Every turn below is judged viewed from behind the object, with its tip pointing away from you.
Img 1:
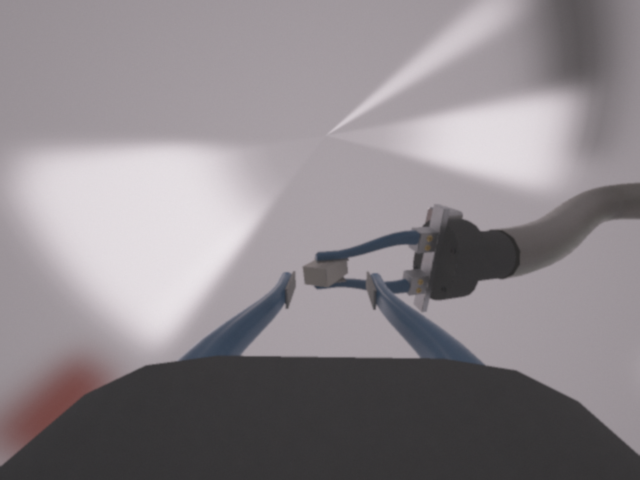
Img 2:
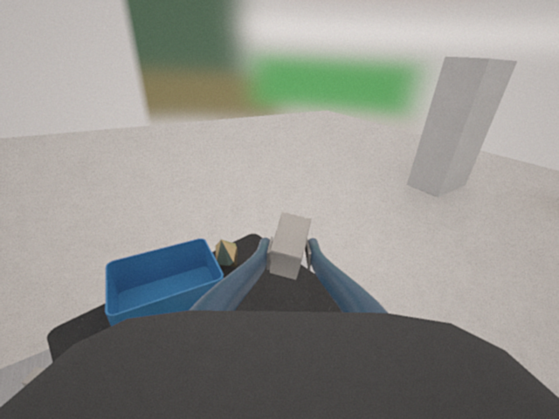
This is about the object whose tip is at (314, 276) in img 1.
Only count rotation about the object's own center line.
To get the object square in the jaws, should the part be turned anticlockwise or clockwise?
anticlockwise
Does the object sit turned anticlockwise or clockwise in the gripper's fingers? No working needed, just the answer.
clockwise
